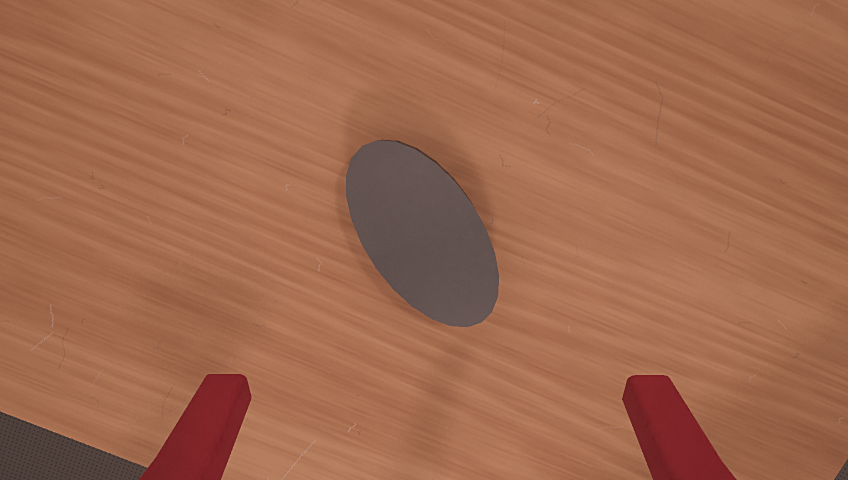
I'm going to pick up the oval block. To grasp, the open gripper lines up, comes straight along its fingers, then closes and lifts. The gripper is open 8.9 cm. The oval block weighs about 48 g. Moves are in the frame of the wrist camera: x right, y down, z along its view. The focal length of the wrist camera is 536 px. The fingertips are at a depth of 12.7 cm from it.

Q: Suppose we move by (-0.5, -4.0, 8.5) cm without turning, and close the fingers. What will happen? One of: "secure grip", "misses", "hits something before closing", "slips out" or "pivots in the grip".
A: secure grip
